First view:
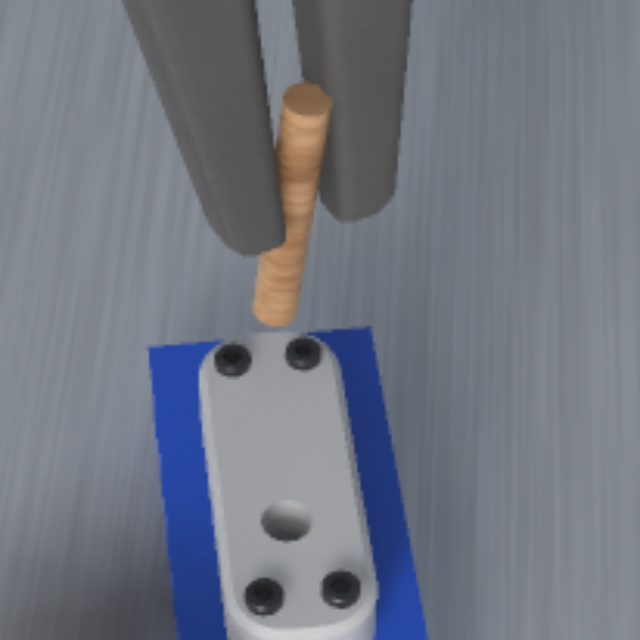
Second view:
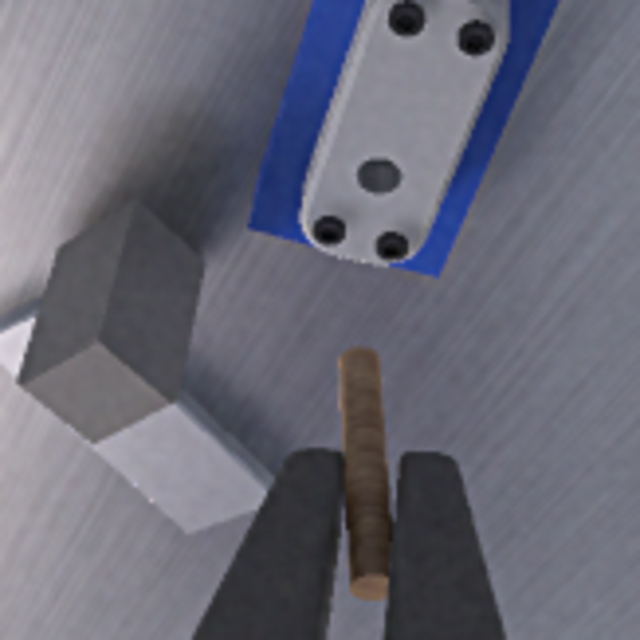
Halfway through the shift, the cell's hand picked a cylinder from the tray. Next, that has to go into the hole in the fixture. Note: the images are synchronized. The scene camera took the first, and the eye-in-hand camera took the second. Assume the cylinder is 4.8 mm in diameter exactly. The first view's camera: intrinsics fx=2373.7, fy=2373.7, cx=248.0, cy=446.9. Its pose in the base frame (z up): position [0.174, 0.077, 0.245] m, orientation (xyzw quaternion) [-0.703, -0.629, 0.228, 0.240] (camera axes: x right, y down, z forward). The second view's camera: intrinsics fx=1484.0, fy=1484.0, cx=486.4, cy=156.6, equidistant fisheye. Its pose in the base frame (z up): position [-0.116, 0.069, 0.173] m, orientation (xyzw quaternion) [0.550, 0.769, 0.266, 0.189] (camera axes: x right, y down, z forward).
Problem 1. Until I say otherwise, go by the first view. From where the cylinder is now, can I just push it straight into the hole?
No. Tilt the cylinder's back end 7° left, pivoting on its tip. Move the cylinder 1.0 mm right and 1.6 mm towards the camera. Then push it straight in.
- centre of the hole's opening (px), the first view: (286, 520)
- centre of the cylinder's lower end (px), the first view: (275, 309)
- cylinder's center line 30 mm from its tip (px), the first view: (306, 105)
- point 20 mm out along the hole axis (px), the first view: (285, 414)
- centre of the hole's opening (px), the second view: (379, 176)
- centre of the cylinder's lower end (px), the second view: (359, 360)
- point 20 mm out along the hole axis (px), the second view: (370, 278)
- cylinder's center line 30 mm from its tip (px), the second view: (373, 581)
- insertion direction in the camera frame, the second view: [0.00, -0.62, 0.79]
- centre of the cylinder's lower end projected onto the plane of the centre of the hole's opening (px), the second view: (376, 165)
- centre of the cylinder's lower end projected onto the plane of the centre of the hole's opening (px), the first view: (278, 510)
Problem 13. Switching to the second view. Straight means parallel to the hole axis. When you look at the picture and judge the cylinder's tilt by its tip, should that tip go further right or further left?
The tip should go further right.
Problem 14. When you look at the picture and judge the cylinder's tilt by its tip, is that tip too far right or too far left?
The tip is too far left.
